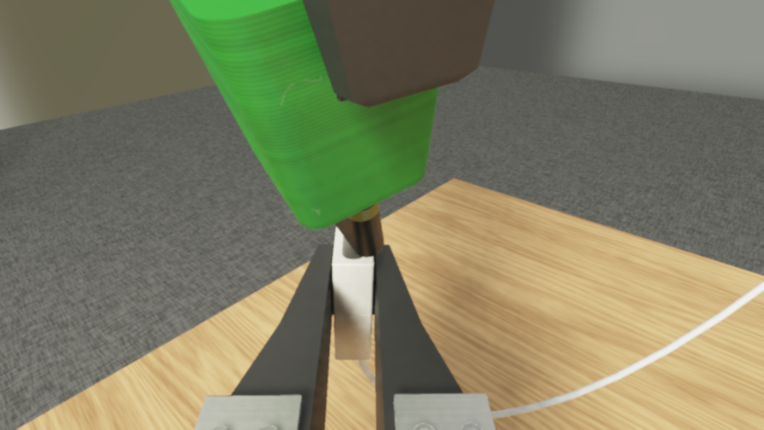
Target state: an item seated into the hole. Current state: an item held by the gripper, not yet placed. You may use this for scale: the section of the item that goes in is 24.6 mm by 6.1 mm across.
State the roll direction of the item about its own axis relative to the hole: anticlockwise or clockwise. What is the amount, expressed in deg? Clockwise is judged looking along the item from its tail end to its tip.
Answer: Anticlockwise, 28°

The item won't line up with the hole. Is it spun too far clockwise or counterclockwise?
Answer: It's spun 28° too far counterclockwise.
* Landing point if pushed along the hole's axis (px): [348, 303]

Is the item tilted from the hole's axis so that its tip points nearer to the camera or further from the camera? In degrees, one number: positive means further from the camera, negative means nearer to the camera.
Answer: 17
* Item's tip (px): [348, 219]
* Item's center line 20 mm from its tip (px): [329, 142]

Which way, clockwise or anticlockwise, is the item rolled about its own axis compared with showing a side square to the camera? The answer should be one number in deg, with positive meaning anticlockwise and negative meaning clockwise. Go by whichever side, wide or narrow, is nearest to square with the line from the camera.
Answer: 18
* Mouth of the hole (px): [354, 235]
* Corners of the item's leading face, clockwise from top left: [313, 195], [336, 184], [387, 247], [362, 261]
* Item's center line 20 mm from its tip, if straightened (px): [347, 127]

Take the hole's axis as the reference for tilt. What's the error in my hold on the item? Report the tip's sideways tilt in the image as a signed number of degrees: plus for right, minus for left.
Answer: 9°

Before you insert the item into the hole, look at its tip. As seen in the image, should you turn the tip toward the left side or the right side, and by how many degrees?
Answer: The left side, 9 degrees

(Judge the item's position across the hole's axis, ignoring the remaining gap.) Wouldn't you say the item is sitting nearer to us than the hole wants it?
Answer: Yes

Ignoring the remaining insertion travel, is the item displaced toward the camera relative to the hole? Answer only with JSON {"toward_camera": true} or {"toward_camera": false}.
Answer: {"toward_camera": true}
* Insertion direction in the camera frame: [-0.04, 0.87, 0.48]
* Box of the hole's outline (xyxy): [341, 215, 365, 259]
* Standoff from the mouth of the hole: 22.8 mm
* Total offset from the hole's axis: 30.5 mm
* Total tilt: 19°
